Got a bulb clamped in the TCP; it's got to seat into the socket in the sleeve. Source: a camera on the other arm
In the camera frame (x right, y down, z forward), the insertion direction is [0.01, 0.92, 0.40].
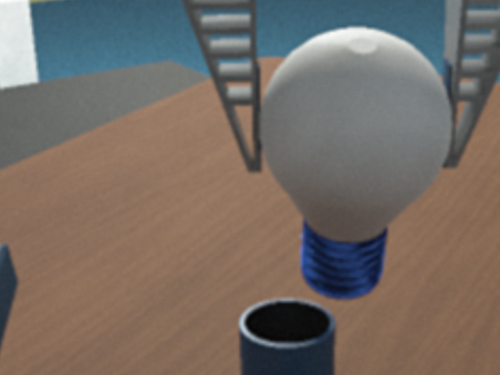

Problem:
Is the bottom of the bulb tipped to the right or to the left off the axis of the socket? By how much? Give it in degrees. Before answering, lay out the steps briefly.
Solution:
Bottom at [341, 271]
50 mm back along its center line: [352, 146]
If it were straight, that would be at [343, 116]
The difference has a component of 7.0 px to the right
At about 3.57 px/mm, that's 7.0 / 3.57 = 2.0 mm
Its rear end leans asin(2.0 / 50) = 2° that way, so its bottom points to the left
Answer: Left, 2°

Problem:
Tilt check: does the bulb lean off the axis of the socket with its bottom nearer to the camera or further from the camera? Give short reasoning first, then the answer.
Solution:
If it were straight, the bulb would be seen about 63° from end-on
It's seen about 43° from end-on
Its rear end leans 63 - 43 = 20° nearer to the camera, so its bottom points further from the camera
Answer: Further

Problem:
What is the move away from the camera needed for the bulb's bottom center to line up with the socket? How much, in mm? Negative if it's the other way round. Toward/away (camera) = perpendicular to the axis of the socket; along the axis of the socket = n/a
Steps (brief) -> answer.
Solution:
Bottom at [341, 271], socket at [287, 321]
Gap along the axis ≈ 10.8 mm
Pushed straight in, it lands at [340, 301]
Its miss has a component of 20.4 px further from the camera
Scale that way ≈ 1.6 px/mm
Offset = 20.4 / 1.6 = 12.7 mm
Answer: -12.7

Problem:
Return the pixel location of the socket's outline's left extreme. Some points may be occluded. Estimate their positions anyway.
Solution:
[243, 321]

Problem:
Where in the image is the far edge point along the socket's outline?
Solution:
[288, 300]

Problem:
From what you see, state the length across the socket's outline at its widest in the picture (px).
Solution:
87 px

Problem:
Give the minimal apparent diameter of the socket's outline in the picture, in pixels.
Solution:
44 px

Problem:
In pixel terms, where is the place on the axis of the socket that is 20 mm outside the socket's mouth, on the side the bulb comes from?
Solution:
[286, 262]

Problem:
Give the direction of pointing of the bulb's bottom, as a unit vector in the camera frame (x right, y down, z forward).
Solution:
[-0.01, 0.72, 0.69]

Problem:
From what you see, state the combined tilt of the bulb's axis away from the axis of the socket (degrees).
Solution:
20°
